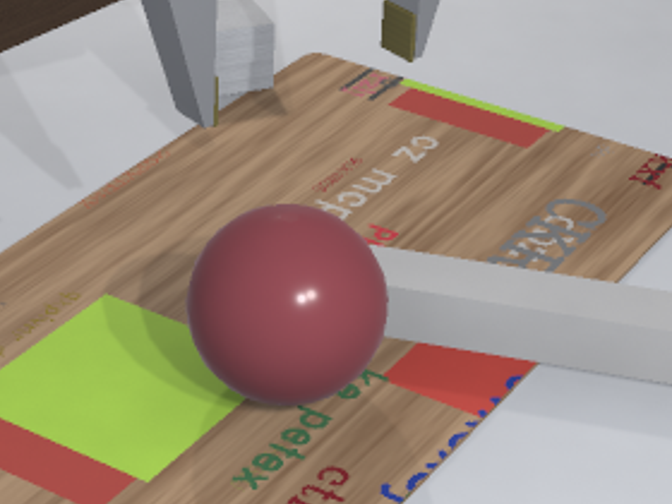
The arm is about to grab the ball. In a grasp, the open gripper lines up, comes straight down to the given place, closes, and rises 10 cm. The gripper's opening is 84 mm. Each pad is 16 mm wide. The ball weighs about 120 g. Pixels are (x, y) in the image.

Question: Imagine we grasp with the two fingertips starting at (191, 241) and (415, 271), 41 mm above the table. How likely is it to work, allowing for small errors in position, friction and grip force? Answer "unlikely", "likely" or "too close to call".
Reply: too close to call
